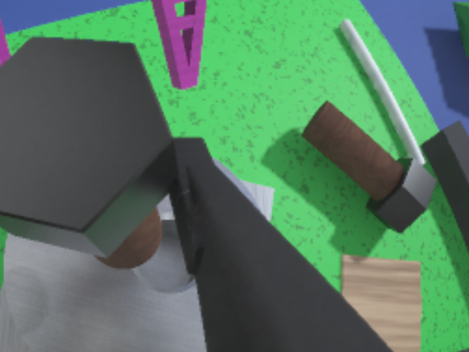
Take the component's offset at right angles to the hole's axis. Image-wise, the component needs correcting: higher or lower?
Lower
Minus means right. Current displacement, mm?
18.0 mm
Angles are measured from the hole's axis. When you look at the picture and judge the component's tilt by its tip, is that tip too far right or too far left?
The tip is too far right.
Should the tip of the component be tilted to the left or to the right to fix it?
The tip should be tilted to the left.
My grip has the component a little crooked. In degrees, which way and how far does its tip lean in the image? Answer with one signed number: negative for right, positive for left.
-11°
